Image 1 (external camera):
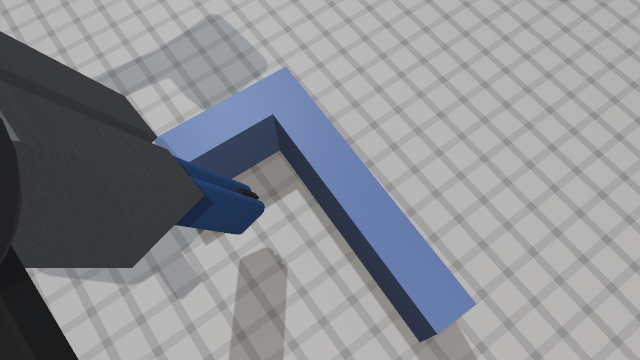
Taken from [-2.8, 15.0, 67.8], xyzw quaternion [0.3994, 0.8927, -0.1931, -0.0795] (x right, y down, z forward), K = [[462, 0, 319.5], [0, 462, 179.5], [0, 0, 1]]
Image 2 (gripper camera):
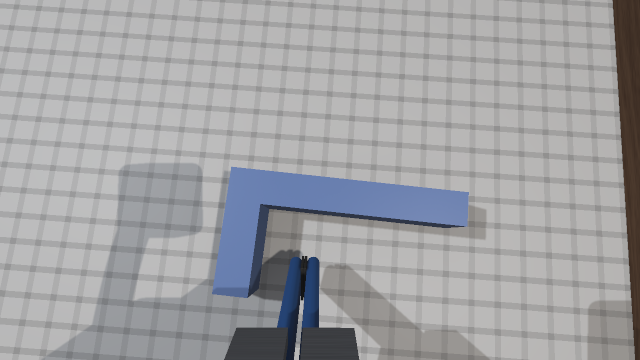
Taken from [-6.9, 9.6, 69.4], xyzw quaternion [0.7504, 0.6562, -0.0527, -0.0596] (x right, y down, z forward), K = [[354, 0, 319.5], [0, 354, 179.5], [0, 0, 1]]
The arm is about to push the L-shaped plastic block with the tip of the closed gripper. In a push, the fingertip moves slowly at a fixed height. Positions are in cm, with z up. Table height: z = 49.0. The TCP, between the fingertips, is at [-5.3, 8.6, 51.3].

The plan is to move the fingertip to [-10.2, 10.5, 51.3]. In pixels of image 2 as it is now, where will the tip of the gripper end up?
[329, 169]

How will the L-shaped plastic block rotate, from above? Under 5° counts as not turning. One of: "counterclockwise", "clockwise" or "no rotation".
no rotation
